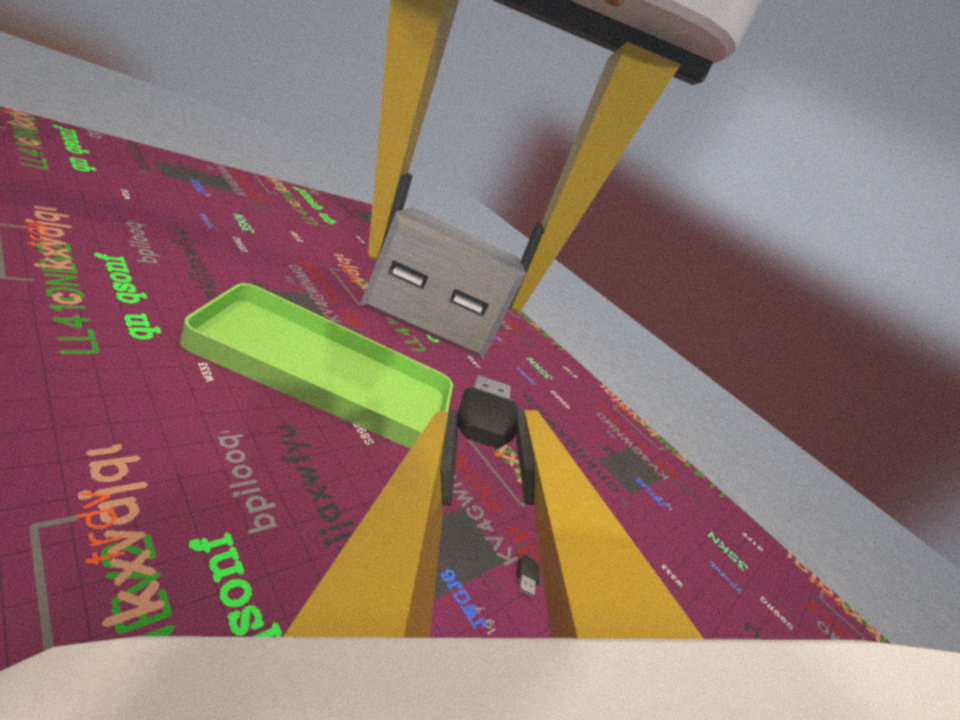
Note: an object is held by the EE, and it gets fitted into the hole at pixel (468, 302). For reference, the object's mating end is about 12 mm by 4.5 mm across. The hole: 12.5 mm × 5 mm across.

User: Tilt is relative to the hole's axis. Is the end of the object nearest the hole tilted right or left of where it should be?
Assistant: right
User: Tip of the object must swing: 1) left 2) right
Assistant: 1
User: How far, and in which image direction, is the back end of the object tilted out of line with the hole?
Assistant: 5° to the left
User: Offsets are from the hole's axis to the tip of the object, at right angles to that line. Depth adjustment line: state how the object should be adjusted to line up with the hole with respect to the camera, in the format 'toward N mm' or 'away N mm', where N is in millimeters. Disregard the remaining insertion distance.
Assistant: toward 28.9 mm
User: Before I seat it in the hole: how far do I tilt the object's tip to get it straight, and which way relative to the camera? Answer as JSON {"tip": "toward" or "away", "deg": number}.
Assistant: {"tip": "away", "deg": 4}
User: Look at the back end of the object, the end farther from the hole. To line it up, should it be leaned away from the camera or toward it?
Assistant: Toward it
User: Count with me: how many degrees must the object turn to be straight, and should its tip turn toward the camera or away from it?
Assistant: 4 degrees, away from the camera.
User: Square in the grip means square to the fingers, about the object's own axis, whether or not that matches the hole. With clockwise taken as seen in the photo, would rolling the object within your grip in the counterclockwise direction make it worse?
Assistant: No
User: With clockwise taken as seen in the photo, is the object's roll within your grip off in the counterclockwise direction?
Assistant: No
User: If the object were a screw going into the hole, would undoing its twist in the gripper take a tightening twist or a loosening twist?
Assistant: It would take a loosening twist of 19 degrees.
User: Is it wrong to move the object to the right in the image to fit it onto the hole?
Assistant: Yes
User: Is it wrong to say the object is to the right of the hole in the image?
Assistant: No
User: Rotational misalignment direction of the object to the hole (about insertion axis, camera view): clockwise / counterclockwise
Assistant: counterclockwise
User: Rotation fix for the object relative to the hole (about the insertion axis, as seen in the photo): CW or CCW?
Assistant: CW
